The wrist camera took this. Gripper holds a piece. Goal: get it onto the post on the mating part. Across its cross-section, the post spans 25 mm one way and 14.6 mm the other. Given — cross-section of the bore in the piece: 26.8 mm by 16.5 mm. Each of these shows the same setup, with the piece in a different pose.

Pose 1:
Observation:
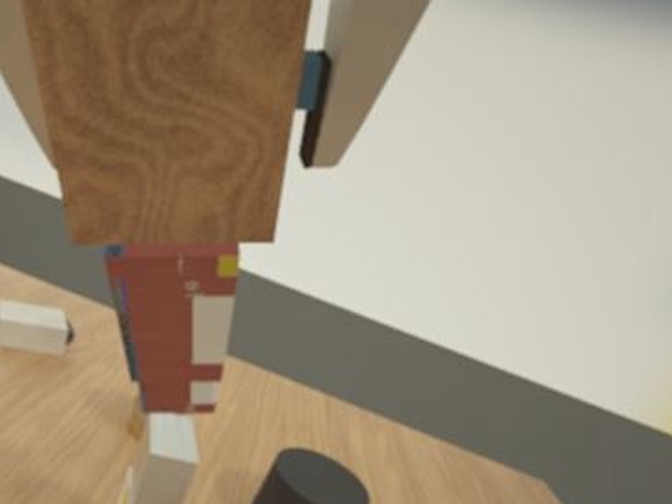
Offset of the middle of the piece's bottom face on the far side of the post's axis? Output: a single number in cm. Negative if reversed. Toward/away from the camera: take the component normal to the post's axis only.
0.2
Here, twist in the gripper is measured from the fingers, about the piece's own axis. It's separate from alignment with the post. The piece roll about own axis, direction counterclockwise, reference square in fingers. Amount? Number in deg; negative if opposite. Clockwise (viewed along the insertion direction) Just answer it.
0
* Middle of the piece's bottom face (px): (178, 374)
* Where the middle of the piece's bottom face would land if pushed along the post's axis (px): (160, 426)

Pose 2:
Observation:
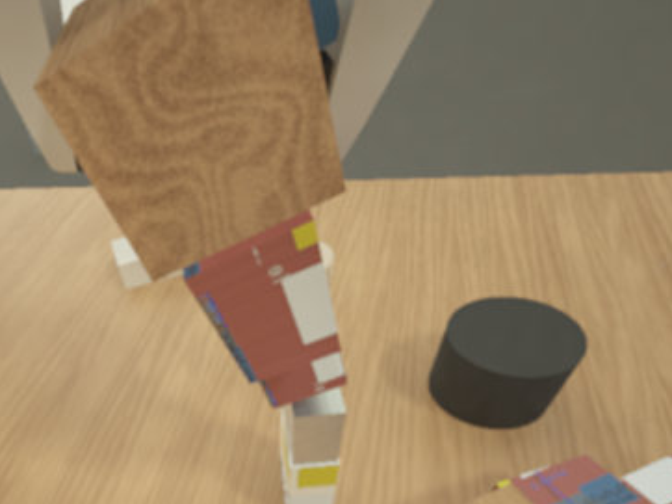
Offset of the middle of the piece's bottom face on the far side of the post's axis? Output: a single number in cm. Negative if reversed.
-0.2
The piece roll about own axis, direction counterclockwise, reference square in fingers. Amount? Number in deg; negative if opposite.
4
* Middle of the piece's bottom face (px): (297, 358)
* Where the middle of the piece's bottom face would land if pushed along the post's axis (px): (296, 387)

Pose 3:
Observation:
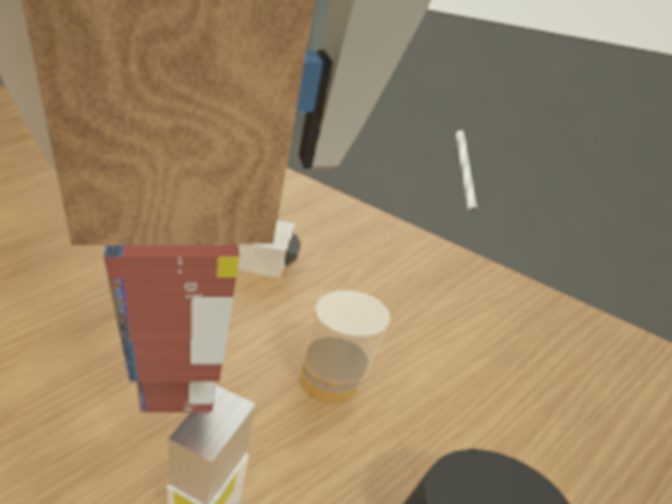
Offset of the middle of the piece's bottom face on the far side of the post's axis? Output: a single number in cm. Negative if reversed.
1.2
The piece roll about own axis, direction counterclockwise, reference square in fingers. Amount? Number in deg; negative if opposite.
0
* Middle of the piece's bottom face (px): (177, 373)
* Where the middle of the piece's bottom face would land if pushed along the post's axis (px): (177, 390)

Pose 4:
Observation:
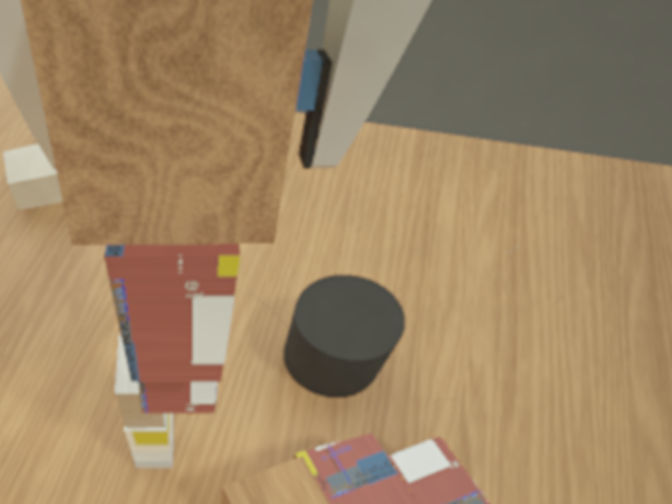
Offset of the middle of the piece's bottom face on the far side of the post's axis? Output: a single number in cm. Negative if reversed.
-1.6
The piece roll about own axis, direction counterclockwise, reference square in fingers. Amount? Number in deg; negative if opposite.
0
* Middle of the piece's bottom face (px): (178, 374)
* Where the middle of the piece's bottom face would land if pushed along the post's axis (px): (180, 396)

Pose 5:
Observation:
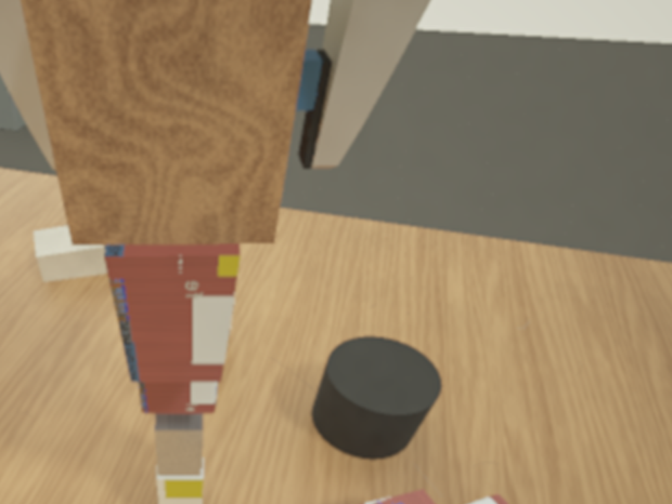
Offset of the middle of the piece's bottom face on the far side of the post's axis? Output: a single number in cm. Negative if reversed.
0.0
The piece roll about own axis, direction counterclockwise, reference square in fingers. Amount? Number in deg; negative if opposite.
0
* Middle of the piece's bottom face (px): (178, 374)
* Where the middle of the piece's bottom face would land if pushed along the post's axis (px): (179, 398)

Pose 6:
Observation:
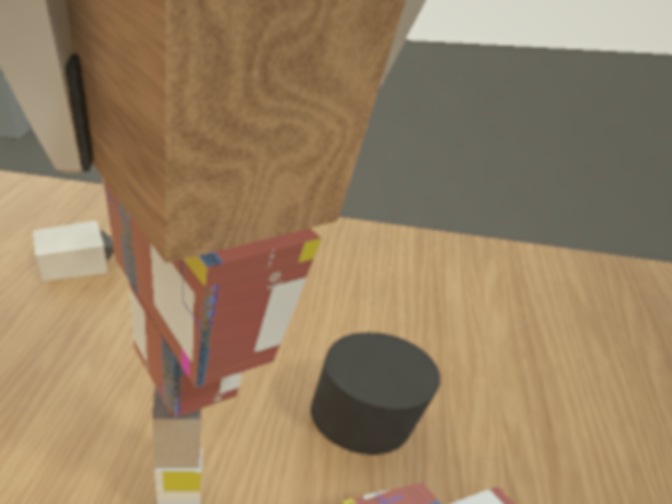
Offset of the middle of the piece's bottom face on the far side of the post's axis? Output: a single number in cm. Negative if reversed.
-0.1
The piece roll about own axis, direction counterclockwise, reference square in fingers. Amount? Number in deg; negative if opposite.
25
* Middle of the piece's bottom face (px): (183, 370)
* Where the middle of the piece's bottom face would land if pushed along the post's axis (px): (183, 390)

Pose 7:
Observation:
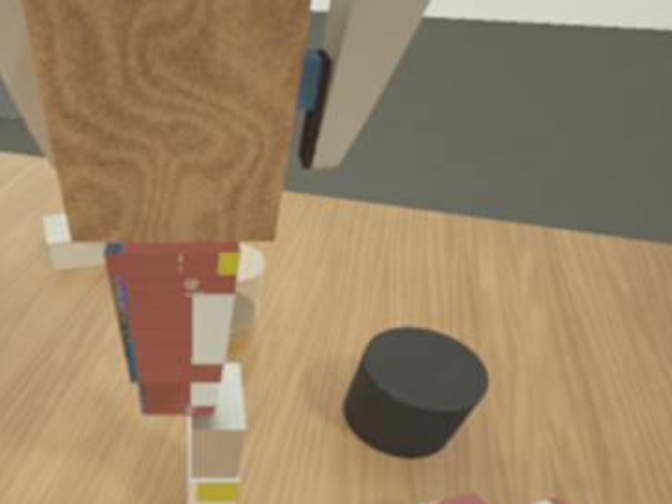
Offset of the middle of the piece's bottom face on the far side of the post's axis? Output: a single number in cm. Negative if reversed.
0.6
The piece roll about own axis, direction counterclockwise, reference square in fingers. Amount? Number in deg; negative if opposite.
0
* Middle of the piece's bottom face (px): (178, 376)
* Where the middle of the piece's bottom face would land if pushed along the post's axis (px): (178, 377)

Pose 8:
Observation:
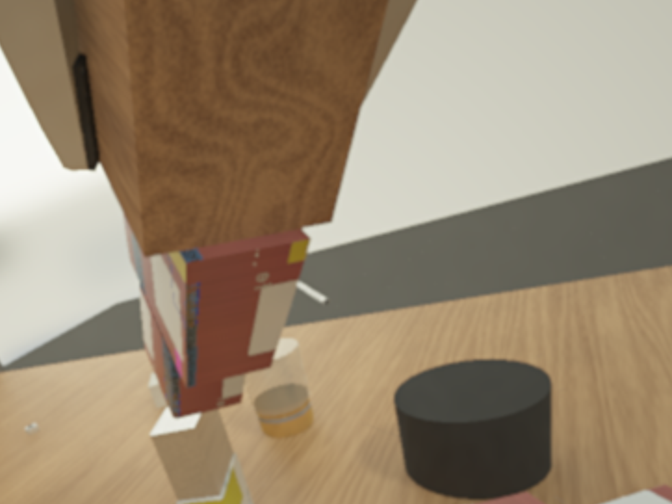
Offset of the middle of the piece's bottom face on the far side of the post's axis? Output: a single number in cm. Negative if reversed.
-0.6
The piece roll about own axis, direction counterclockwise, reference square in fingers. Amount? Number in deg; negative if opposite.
18
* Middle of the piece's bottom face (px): (191, 374)
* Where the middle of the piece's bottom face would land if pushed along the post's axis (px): (204, 411)
